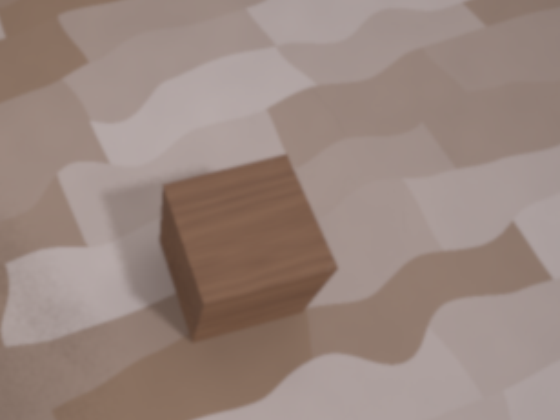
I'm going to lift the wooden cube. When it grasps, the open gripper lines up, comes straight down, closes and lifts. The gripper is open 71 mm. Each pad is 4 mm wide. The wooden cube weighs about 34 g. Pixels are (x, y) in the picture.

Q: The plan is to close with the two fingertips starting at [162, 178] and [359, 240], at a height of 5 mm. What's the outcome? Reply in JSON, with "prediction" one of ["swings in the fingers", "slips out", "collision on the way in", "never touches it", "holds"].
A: {"prediction": "slips out"}
